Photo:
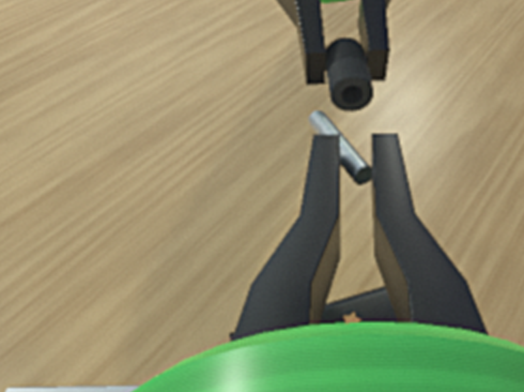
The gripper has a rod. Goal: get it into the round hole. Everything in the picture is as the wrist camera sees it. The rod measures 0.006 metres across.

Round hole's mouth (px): [352, 95]
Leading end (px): [317, 118]
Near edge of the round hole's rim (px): [351, 85]
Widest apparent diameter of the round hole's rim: 23 px
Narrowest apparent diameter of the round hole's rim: 19 px
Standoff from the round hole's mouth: 9.1 mm
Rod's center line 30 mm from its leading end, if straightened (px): [324, 188]
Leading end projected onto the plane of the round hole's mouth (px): [315, 101]
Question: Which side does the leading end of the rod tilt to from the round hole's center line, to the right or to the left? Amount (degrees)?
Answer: Left, 18°
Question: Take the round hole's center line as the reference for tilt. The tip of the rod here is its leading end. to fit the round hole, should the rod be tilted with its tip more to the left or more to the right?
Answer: right
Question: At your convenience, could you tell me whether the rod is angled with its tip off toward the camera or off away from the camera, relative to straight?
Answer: Away
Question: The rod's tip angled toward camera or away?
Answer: away
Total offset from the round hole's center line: 12.0 mm
